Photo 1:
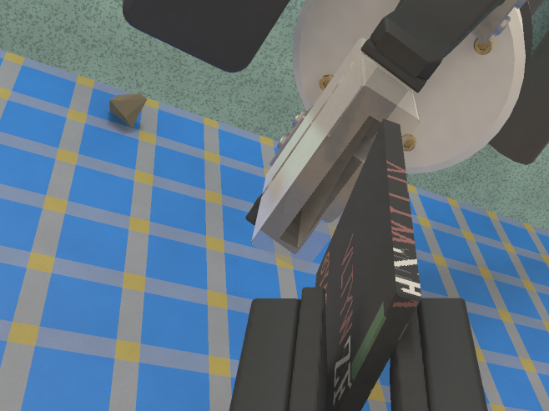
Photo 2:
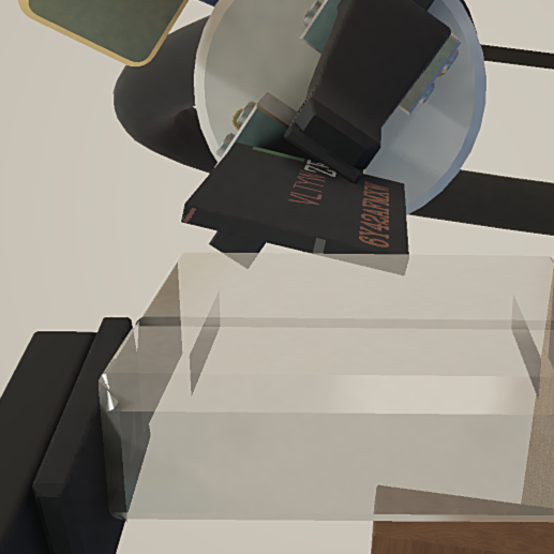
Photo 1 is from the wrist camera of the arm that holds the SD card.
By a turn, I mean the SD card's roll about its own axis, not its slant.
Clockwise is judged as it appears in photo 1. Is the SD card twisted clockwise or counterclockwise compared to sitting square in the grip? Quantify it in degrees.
clockwise, 21 degrees
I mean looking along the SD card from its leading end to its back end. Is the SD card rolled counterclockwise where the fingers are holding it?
yes
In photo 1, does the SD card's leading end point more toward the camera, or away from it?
away
